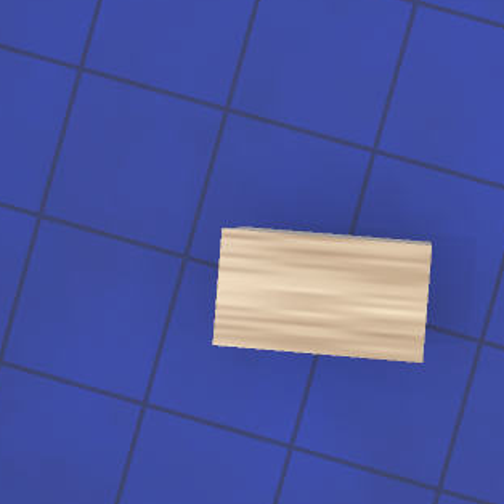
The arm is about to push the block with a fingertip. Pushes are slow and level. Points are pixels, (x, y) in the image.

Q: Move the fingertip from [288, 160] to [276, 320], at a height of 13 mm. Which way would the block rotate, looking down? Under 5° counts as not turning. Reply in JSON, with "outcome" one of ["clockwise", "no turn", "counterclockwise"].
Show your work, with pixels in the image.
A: In the image, it goes mostly down.
The center of mass is at [328, 290].
The push's line passes left of the center of mass.
Pushing down, left of the center of mass, turns it counterclockwise.
Answer: {"outcome": "counterclockwise"}
